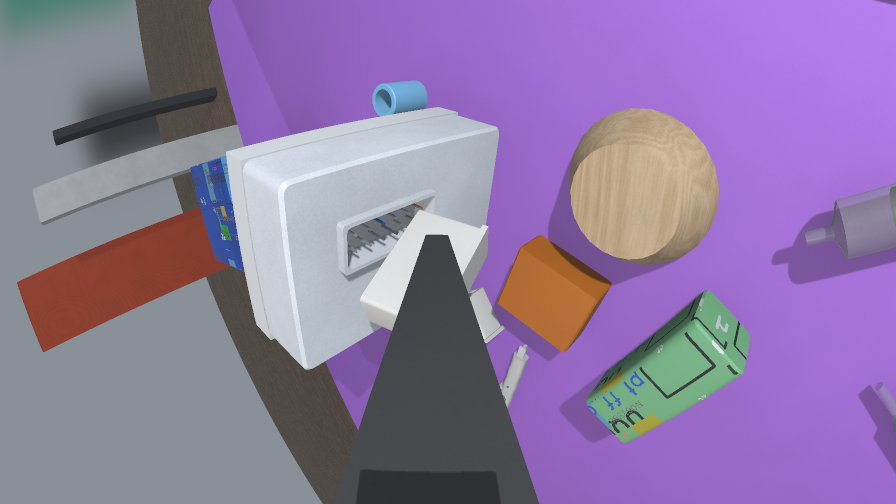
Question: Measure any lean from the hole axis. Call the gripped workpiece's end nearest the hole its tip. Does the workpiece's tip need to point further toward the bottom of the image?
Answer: No

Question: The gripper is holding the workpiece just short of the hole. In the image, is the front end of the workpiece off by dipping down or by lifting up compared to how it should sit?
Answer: down

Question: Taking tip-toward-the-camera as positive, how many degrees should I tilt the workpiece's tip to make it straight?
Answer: -13 degrees

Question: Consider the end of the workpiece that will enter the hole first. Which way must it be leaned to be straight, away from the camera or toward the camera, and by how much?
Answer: Away from the camera, 13°

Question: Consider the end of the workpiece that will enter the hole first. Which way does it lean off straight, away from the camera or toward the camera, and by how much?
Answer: Toward the camera, 13°

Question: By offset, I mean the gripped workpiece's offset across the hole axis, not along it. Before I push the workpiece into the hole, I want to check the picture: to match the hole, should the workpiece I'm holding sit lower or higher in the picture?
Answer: higher

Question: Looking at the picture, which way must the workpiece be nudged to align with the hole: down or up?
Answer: Up

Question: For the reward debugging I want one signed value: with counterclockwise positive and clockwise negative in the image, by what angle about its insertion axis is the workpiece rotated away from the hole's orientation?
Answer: 22°

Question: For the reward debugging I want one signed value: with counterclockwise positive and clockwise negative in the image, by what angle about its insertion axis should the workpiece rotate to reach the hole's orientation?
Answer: -22°

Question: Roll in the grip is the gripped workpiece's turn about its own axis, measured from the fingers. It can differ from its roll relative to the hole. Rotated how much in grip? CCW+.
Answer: +16°

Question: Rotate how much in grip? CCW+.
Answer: -16°
